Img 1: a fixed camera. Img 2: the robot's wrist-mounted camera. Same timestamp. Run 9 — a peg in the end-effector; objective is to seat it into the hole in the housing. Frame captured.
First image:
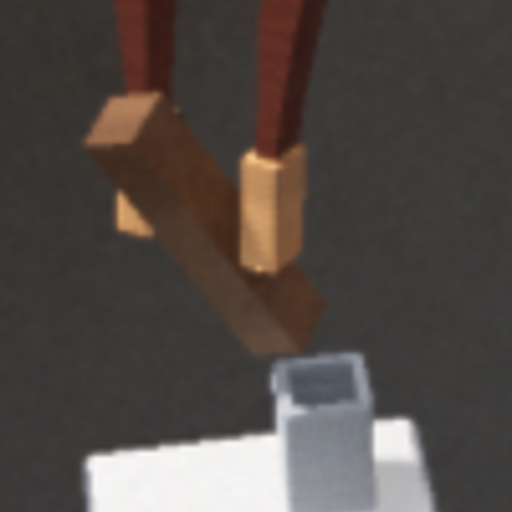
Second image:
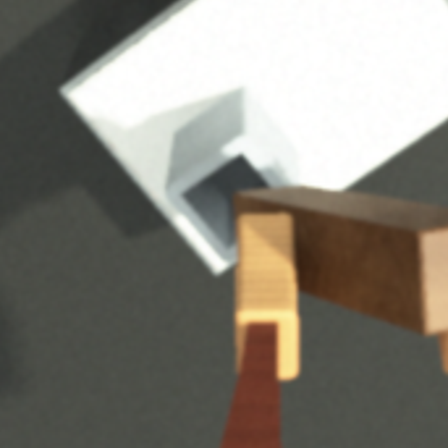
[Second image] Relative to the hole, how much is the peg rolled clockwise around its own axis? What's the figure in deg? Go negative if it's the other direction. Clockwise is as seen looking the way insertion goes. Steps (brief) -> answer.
Across its tip, its midline runs from [268, 188] to [274, 264]
Matched to the hole, that would run from [247, 197] to [294, 254]
So it's rolled about 36° clockwise
=> 36
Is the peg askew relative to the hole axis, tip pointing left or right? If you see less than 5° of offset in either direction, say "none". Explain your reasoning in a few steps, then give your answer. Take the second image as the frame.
Tip at [271, 226]
30 mm back along its center line: [371, 251]
If it were straight, that would be at [275, 339]
The difference has a component of 96.0 px right
At about 8.77 px/mm, that's 96.0 / 8.77 = 10.9 mm
Its tail end leans asin(10.9 / 30) = 21° that way, so its tip points left
=> Left
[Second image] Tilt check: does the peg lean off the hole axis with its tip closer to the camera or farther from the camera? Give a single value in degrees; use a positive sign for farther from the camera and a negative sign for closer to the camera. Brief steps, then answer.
Tip at [271, 226]
30 mm back along its center line: [371, 251]
If it were straight, that would be at [275, 339]
The difference has a component of 71.7 px closer to the camera
At about 7.67 px/mm, that's 71.7 / 7.67 = 9.3 mm
Its tail end leans asin(9.3 / 30) = 18° that way, so its tip points farther from the camera
=> 18
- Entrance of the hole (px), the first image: [322, 384]
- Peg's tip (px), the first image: [290, 330]
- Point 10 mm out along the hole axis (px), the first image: [320, 335]
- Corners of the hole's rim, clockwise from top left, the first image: [285, 367], [351, 360], [360, 400], [293, 408]
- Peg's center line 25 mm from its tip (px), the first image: [211, 231]
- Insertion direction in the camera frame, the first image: [0.01, 0.87, 0.48]
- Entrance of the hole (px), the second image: [234, 201]
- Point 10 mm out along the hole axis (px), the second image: [233, 232]
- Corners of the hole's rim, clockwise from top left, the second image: [179, 194], [242, 151], [288, 208], [227, 250]
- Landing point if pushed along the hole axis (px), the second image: [270, 196]
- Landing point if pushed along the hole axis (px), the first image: [293, 378]
